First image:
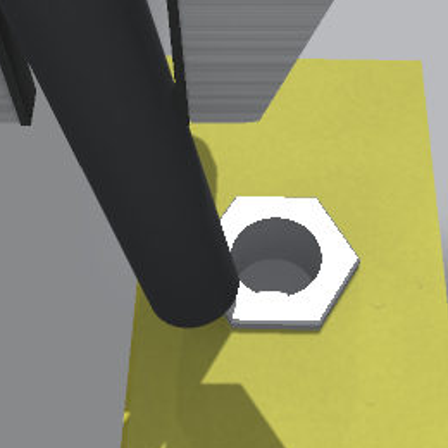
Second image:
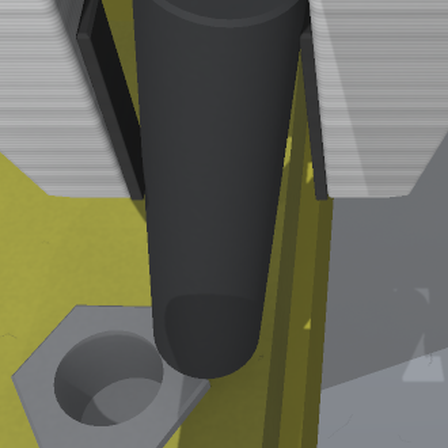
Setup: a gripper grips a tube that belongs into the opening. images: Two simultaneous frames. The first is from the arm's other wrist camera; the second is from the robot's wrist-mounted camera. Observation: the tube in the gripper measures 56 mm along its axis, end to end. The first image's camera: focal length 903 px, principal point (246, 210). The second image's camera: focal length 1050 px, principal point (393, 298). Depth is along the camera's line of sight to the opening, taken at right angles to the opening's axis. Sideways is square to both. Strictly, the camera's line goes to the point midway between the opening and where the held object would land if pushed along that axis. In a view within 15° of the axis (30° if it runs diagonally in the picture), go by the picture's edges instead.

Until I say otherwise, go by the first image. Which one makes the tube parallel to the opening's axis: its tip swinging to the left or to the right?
left
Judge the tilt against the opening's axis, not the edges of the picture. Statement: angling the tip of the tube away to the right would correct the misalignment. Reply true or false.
false
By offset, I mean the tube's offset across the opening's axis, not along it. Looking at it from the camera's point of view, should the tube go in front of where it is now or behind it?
behind
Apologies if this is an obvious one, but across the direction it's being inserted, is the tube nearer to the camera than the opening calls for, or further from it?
nearer
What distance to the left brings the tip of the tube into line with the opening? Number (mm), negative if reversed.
-10.6
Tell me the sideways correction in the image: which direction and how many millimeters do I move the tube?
Right, 10.6 mm
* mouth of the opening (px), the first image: (276, 256)
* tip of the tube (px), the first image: (193, 287)
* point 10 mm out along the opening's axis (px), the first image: (278, 215)
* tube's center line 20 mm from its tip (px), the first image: (153, 190)
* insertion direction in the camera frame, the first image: [0.00, 0.54, 0.84]
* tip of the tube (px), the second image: (207, 330)
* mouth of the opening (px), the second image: (108, 377)
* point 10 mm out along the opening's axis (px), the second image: (86, 330)
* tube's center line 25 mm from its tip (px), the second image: (211, 211)
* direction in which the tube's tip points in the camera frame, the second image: [-0.17, 0.46, 0.87]
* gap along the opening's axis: 1.2 mm
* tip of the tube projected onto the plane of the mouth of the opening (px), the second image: (208, 336)
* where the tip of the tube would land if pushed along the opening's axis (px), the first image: (194, 291)
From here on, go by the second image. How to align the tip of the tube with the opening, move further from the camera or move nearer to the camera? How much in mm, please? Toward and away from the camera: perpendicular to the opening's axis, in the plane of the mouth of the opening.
0.3 mm nearer
